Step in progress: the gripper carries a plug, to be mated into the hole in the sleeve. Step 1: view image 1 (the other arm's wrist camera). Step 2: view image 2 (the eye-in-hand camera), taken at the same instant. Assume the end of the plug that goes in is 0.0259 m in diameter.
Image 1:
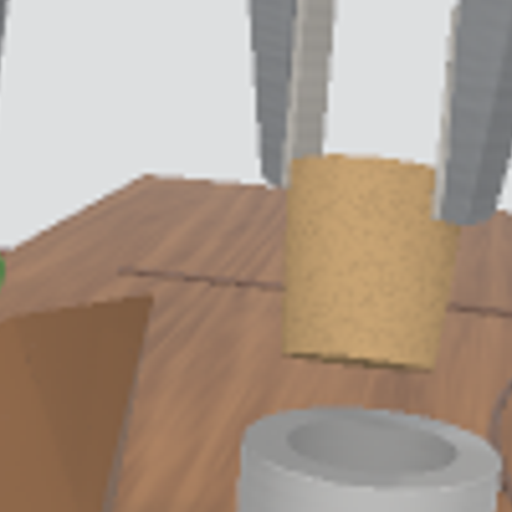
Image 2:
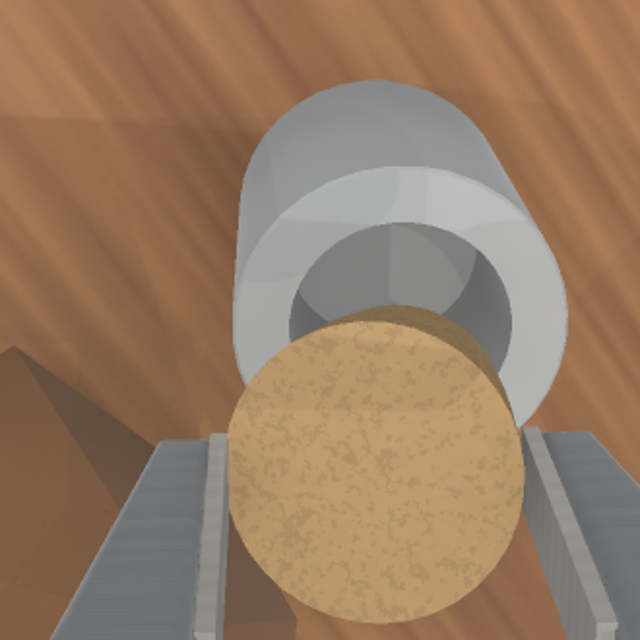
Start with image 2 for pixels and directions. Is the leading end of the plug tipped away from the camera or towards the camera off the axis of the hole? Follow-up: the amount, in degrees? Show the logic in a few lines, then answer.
Leading end at [398, 408]
20 mm back along its center line: [381, 449]
If it were straight, that would be at [417, 500]
The difference has a component of 52.4 px towards the camera
At about 9.26 px/mm, that's 52.4 / 9.26 = 5.7 mm
Its tail end leans asin(5.7 / 20) = 17° that way, so its leading end points away from the camera
Answer: Away, 17°

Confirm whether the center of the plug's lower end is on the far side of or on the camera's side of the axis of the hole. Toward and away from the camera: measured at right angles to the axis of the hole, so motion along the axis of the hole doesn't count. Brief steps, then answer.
Image 2: leading end at [398, 408], hole at [400, 328]
Image 1: leading end at [357, 362], hole at [372, 445]
Let g be the gap along the axis, d the offset away from image 2's camera, and s the offset to the right in image 2
s ≈ -2.2 mm
In image 2 it looks 8.6 mm out along the axis: 0.4 g + 0.92 d + 0.02 s = 8.6
In image 1 it looks 12.2 mm out along the axis: 0.95 g - 0.28 d - 0.13 s = 12.2
Solving: g = 13.6 mm, d = 3.5 mm
Answer: Far side

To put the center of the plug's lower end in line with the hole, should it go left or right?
Right

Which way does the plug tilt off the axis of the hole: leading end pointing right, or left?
Right
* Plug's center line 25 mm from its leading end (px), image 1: [375, 200]
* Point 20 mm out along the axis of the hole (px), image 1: [385, 320]
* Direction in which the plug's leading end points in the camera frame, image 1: [-0.11, 0.99, 0.01]
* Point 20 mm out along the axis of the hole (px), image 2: [417, 401]
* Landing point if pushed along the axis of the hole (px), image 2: [388, 358]
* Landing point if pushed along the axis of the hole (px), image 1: [349, 447]

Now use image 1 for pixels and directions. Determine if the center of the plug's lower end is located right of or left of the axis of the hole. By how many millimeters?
Left, 3.5 mm

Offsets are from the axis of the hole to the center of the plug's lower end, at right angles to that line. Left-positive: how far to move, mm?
-3.5 mm
